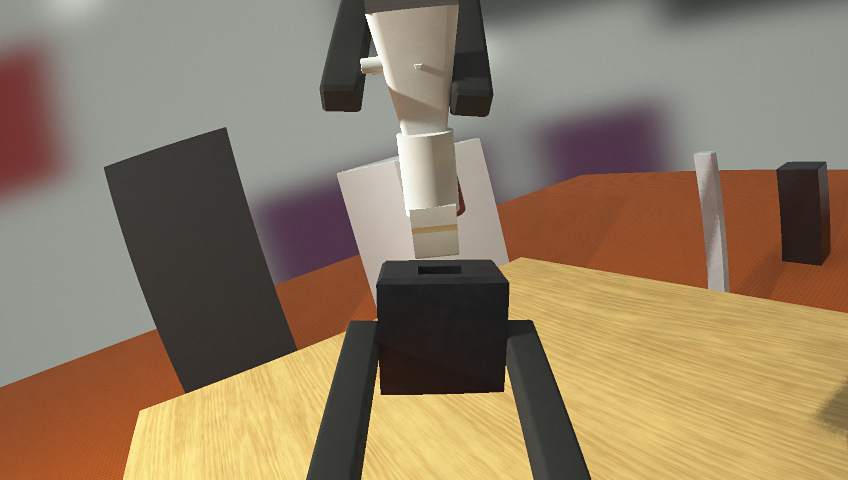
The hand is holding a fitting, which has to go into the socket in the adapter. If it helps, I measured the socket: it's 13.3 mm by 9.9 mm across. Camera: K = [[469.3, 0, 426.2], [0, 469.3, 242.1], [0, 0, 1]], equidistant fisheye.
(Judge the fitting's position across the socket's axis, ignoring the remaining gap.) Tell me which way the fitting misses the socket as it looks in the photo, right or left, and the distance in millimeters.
Left, 1.1 millimeters
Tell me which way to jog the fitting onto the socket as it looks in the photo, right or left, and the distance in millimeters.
Right, 1.1 millimeters
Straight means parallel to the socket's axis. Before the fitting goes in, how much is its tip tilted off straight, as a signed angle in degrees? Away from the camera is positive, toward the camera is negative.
+18.0°
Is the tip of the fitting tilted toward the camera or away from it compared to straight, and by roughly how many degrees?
Away from the camera, 18.0°
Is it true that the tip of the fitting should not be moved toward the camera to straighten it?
No
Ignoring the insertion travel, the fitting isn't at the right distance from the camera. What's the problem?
It's too close to the camera.
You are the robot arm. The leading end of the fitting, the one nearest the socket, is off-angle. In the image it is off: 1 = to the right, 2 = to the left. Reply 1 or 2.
1
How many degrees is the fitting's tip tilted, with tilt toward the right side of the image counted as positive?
4.8°
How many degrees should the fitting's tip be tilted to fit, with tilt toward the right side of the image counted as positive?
-4.8°
